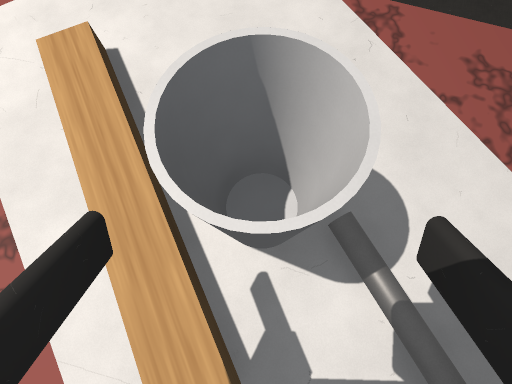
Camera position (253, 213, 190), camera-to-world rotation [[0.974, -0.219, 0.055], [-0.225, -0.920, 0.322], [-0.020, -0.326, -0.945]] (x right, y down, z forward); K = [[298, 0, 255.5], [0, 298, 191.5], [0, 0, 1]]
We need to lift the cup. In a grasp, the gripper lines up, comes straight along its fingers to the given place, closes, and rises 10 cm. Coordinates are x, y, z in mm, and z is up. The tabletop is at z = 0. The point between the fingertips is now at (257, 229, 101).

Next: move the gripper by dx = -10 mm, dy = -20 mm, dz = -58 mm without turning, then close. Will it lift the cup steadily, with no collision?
No
